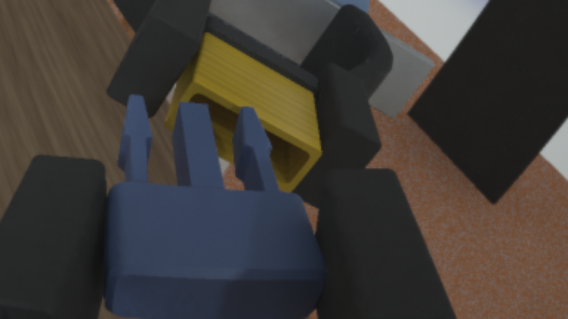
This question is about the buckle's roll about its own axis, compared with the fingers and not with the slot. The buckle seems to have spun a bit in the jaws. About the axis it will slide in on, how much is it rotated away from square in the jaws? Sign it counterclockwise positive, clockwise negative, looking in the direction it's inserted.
-10°

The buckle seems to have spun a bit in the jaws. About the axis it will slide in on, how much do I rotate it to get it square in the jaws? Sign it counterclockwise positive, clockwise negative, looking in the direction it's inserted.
10°

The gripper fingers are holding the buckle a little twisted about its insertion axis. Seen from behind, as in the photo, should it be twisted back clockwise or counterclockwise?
Counterclockwise

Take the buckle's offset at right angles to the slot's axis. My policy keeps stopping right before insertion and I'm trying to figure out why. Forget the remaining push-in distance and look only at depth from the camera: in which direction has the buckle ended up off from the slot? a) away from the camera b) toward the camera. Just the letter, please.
b

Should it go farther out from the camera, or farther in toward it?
Farther out from the camera, 4.6 mm.

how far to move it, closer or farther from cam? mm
farther, 4.6 mm

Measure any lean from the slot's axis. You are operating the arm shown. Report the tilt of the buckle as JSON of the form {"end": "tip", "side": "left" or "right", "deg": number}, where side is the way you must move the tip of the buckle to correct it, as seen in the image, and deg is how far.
{"end": "tip", "side": "right", "deg": 12}

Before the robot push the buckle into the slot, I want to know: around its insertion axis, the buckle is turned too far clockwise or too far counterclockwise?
Too far counterclockwise

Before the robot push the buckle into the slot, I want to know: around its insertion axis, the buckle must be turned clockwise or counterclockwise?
Clockwise

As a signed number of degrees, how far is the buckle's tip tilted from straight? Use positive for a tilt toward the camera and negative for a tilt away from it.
+6°

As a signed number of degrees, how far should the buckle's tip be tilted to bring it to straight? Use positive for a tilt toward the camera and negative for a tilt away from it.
-6°

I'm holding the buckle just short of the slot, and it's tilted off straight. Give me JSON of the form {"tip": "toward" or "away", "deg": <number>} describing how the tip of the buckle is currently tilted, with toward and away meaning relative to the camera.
{"tip": "toward", "deg": 6}

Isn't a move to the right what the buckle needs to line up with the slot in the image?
Yes

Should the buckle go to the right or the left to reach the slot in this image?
The right
